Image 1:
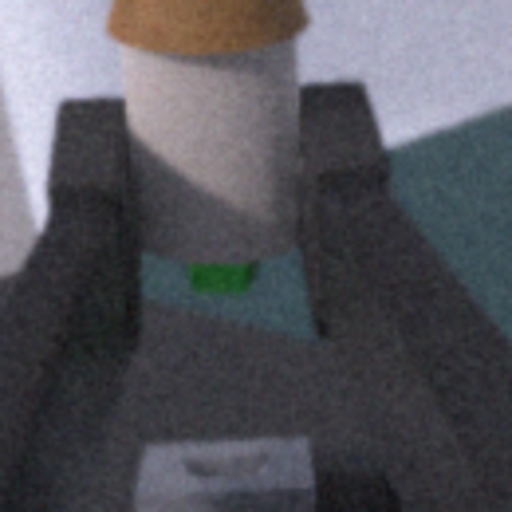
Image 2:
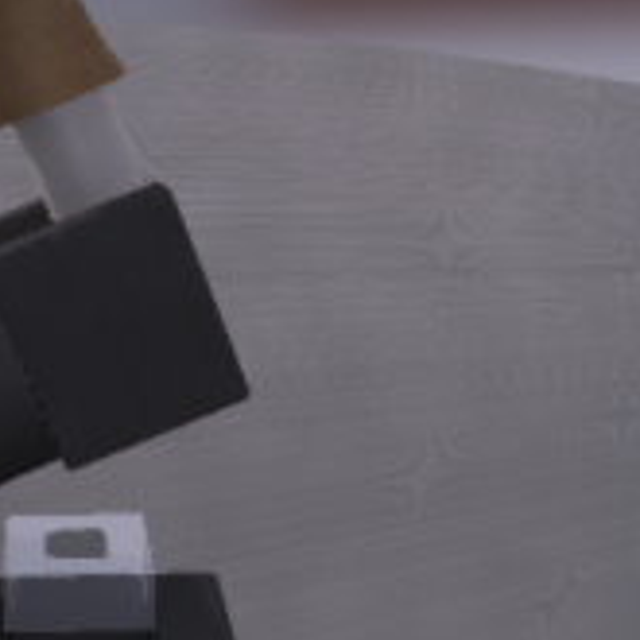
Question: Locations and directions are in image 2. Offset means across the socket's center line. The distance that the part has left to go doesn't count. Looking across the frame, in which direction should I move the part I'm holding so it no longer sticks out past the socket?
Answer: To the left.

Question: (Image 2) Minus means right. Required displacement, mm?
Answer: 10.6 mm

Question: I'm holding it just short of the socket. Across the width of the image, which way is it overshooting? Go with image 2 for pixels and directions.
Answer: To the right.

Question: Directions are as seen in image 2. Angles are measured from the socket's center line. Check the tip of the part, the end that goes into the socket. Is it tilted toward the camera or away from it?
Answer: Away from it

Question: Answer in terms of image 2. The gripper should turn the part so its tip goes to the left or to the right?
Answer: So the tip goes to the left.

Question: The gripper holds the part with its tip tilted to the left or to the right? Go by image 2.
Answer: The tip is tilted to the right.

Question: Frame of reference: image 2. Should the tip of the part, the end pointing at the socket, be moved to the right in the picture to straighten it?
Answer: No
